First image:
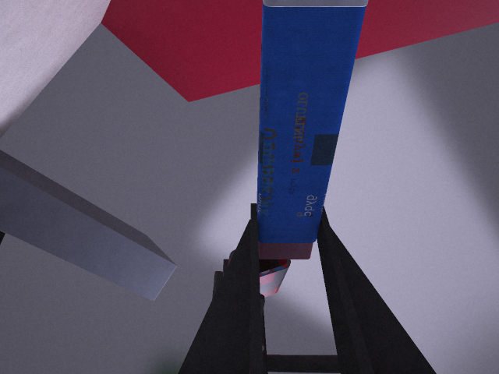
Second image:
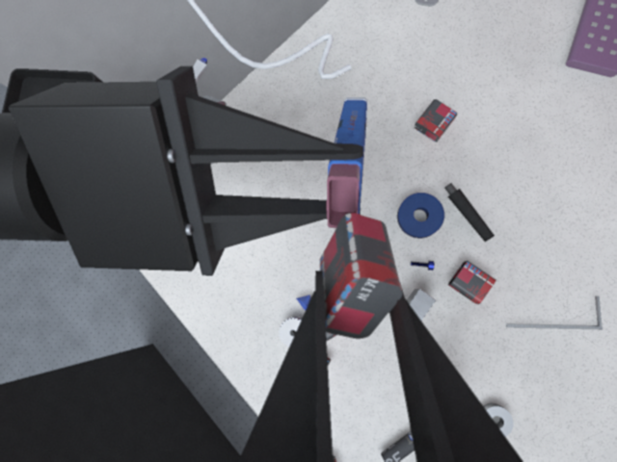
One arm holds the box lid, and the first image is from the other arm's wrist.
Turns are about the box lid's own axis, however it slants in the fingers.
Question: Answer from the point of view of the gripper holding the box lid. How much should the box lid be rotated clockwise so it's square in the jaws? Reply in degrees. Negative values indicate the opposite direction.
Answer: -20.1
